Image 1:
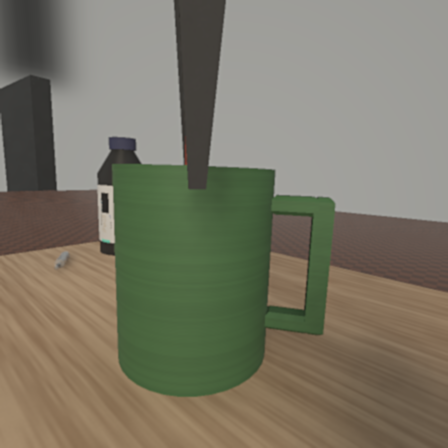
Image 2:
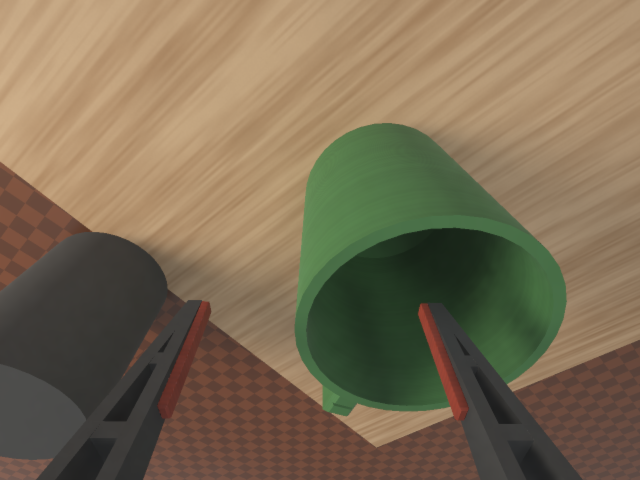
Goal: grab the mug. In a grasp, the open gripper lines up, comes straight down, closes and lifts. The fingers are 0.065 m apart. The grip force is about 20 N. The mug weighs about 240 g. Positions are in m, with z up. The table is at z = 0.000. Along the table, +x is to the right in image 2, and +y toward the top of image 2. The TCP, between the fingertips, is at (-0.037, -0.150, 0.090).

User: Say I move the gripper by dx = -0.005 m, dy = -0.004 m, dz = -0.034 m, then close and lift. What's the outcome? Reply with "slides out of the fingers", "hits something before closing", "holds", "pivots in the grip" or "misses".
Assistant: holds
